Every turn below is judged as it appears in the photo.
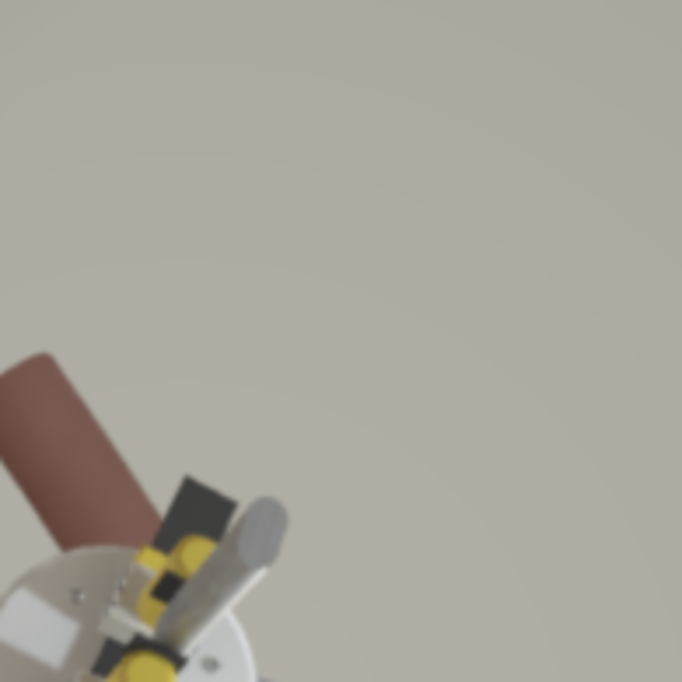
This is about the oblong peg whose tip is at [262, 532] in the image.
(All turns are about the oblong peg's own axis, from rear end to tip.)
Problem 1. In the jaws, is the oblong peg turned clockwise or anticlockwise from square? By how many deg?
6.2° anticlockwise
